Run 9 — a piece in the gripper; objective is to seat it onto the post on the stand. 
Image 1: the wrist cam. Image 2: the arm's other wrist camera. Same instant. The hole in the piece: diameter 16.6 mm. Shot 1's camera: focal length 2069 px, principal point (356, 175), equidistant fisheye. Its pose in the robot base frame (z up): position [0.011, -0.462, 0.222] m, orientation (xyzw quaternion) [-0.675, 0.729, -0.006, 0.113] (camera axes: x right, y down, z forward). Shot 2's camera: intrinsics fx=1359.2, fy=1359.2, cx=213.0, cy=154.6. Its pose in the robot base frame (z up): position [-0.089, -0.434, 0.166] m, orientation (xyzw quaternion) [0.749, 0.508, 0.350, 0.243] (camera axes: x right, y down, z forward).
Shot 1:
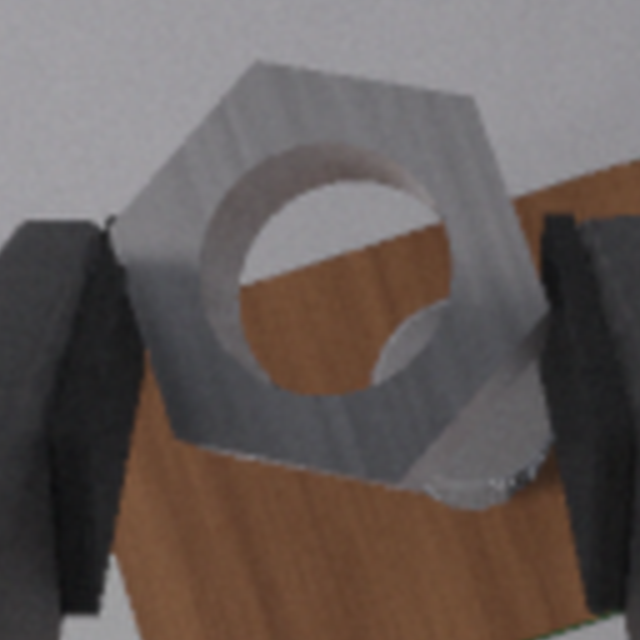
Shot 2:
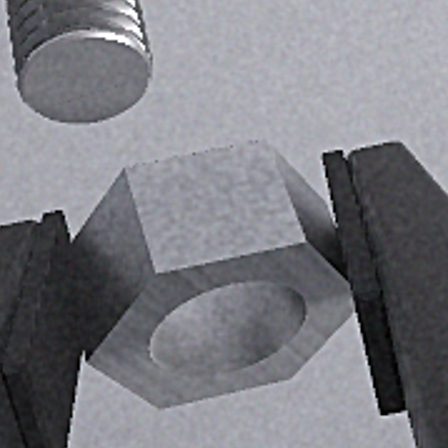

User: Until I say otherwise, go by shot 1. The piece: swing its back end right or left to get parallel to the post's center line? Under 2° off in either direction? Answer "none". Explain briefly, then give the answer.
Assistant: Leading end at (353, 296)
10 mm back along its center line: (332, 276)
If it were straight, that would be at (344, 275)
The difference has a component of 11.6 px left
At about 15.03 px/mm, that's 11.6 / 15.03 = 0.8 mm
Its back end leans asin(0.8 / 10) = 5° that way, so its leading end points right
=> Right
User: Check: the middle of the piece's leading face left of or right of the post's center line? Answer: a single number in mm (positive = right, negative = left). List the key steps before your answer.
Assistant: Leading end at (353, 296), post at (468, 391)
Gap along the axis ≈ 19.8 mm
Pushed straight on, it lands at (368, 329)
Its miss has a component of 99.9 px left
Scale that way ≈ 12.44 px/mm
Offset = 99.9 / 12.44 = 8.0 mm
=> -8.0
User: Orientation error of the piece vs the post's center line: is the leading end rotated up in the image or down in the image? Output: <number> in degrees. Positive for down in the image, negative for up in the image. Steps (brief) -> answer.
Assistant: Leading end at (353, 296)
10 mm back along its center line: (332, 276)
If it were straight, that would be at (344, 275)
The difference has a component of 0.1 px down in the image
At about 14.89 px/mm, that's 0.1 / 14.89 = 0.0 mm
Its back end leans asin(0.0 / 10) = 0° that way
=> 0
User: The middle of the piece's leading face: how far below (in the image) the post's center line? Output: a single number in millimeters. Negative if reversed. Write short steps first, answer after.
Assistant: Leading end at (353, 296), post at (468, 391)
Gap along the axis ≈ 19.8 mm
Pushed straight on, it lands at (368, 329)
Its miss has a component of 62.4 px up in the image
Scale that way ≈ 12.37 px/mm
Offset = 62.4 / 12.37 = 5.0 mm
=> -5.0
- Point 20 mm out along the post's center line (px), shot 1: (466, 365)
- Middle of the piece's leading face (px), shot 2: (194, 227)
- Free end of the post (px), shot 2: (87, 82)
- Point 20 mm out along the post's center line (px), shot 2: (112, 222)
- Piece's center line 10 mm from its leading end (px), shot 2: (219, 302)
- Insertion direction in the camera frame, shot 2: [-0.19, -0.77, 0.61]
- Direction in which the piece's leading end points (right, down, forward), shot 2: [-0.26, -0.74, 0.61]
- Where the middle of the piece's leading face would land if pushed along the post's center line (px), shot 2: (164, 91)
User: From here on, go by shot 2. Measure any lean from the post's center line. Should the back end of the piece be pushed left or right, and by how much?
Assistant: Left, 4°
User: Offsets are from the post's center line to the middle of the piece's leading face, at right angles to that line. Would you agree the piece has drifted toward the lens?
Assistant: No
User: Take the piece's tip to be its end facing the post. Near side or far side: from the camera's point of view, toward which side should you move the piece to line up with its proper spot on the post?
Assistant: Near side
